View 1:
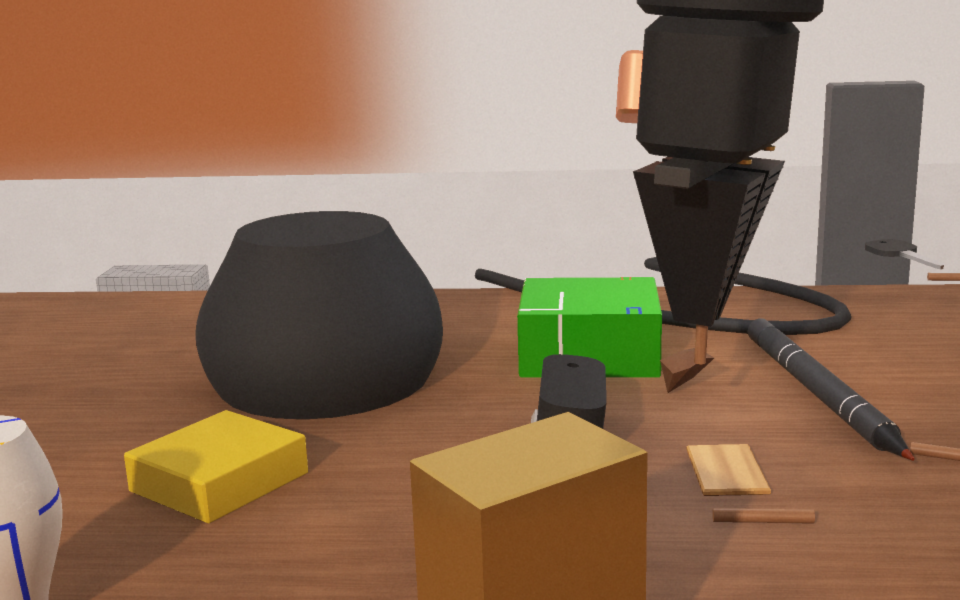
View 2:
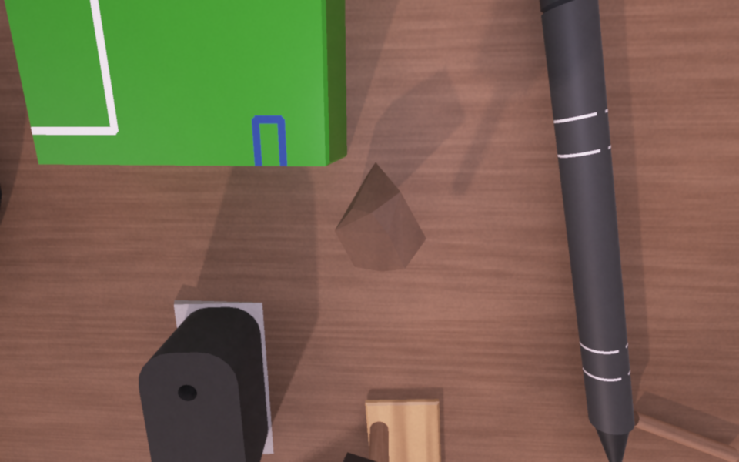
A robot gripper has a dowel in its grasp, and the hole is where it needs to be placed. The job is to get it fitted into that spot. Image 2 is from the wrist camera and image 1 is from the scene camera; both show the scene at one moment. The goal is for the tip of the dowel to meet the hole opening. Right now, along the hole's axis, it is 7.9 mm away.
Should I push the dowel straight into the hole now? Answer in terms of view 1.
Not yet. Tilt the dowel's back end 5° to the right, pivoting on its tip. Shift the dowel 43.6 mm to the left and 1.1 mm further from the camera. Then slide it straight in.
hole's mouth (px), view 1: (572, 365)
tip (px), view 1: (699, 362)
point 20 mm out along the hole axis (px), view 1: (578, 311)
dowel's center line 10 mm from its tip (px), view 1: (701, 334)
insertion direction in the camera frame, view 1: [-0.08, 0.95, 0.31]
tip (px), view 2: (379, 429)
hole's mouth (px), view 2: (187, 392)
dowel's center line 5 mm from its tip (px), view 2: (378, 447)
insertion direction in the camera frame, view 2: [-0.04, -0.25, 0.97]
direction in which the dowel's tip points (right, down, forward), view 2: [0.04, -0.24, 0.97]
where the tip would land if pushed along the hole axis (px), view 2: (376, 404)
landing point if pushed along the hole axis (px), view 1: (696, 383)
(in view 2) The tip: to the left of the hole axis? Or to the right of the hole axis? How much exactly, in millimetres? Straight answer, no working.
right, 43.0 mm
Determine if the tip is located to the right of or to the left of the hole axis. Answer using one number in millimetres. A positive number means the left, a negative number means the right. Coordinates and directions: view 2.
-43.0
